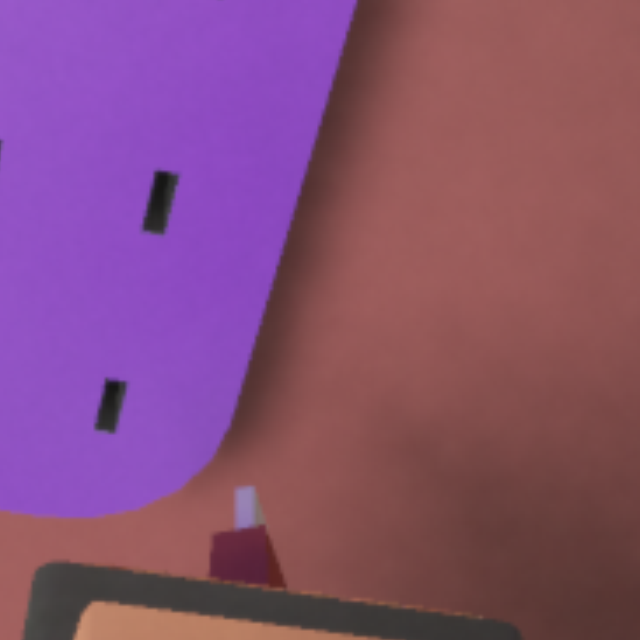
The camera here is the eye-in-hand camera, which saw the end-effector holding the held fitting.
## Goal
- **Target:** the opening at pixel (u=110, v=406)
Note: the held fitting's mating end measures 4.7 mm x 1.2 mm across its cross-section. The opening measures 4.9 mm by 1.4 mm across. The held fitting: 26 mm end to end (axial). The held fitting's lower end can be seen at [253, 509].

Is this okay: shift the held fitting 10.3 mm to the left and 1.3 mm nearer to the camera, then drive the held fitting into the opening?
Not yet. Twist the held fitting 26.8° clockwise, as seen from its back end. Then make that move, and guide it straight in.
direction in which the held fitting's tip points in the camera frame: [0.00, -0.59, 0.81]
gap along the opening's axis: 8.7 mm
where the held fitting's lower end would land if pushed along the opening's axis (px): [252, 425]
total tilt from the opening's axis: 1.2°
